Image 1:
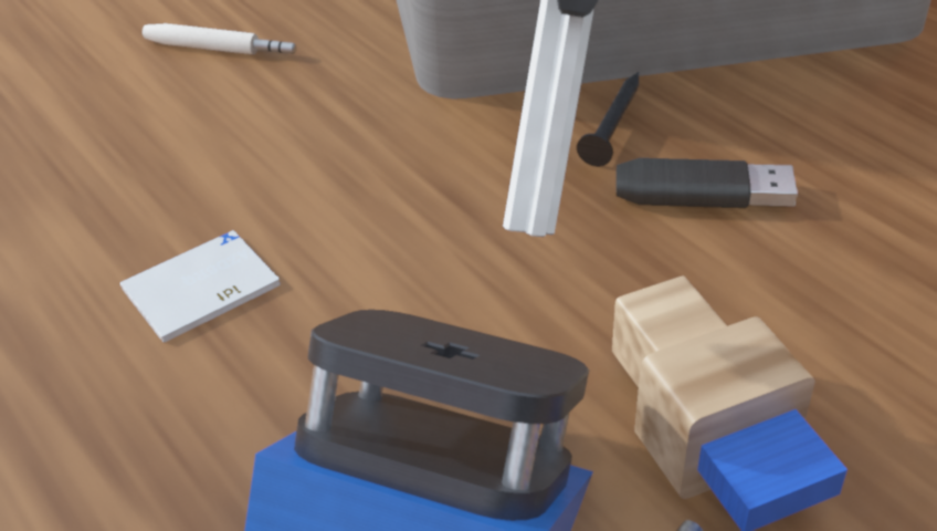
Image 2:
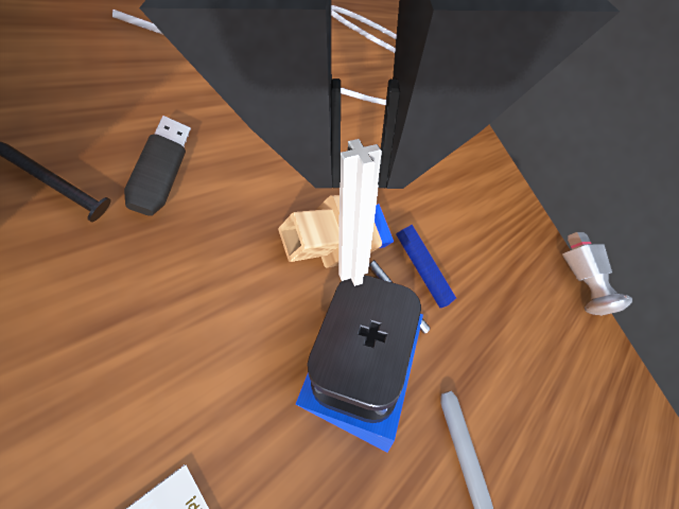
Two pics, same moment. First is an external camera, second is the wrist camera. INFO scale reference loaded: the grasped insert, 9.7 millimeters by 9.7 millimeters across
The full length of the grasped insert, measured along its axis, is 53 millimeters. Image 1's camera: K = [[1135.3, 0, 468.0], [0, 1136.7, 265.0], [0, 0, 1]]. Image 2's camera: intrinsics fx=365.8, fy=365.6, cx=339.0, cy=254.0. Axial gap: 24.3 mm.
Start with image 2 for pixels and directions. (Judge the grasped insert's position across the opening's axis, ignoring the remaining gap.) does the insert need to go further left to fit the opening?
no
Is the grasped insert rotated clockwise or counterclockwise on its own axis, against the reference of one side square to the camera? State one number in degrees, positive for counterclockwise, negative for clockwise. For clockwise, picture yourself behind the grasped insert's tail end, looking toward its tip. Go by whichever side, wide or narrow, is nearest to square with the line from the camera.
+24.5
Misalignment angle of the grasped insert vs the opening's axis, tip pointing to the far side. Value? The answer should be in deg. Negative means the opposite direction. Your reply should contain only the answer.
+0.6
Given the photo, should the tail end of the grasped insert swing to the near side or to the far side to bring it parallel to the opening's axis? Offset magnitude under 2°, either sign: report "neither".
neither
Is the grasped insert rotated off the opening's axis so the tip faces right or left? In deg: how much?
left, 0.6°
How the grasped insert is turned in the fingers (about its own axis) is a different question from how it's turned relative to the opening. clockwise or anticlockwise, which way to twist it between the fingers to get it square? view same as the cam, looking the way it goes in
clockwise
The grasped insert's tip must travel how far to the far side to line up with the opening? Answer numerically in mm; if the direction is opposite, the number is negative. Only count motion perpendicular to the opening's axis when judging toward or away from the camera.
-10.4
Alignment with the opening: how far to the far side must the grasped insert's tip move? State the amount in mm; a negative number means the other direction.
-10.4
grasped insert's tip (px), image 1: (528, 231)
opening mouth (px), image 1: (449, 350)
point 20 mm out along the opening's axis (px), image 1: (467, 250)
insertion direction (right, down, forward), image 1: [-0.17, 0.97, 0.19]
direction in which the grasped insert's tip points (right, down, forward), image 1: [-0.16, 0.97, 0.20]
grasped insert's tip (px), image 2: (353, 274)
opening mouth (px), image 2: (372, 333)
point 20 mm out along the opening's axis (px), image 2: (376, 308)
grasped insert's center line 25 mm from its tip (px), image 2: (356, 227)
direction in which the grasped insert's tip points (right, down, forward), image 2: [0.00, 0.59, 0.80]
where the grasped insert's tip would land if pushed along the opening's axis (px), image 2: (351, 307)
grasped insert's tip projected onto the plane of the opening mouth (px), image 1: (506, 349)
